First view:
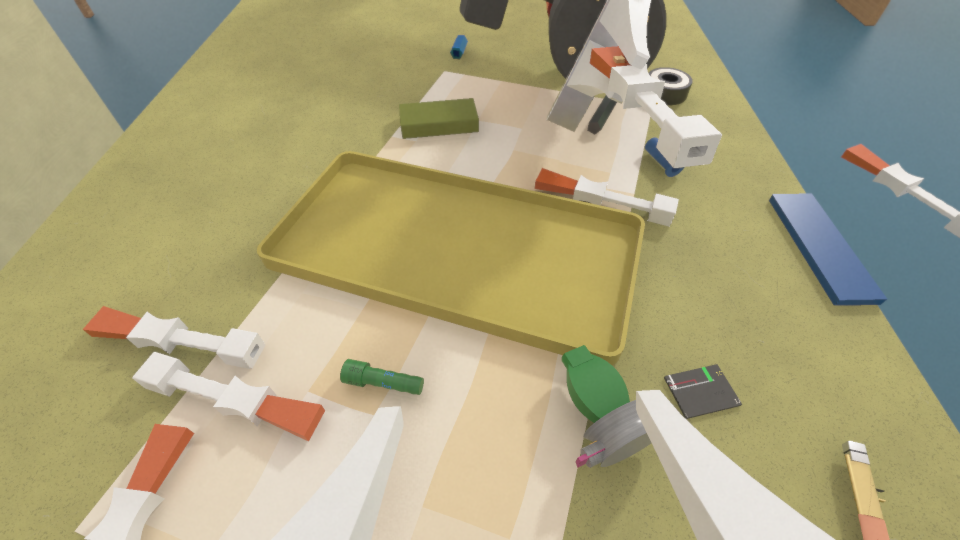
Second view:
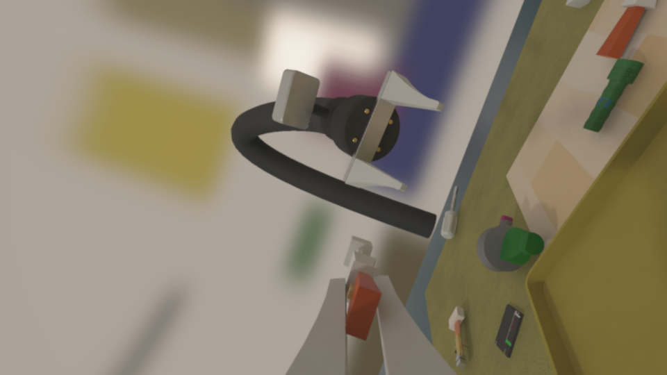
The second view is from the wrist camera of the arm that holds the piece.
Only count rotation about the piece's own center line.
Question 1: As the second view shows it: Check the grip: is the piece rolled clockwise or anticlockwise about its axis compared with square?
Clockwise
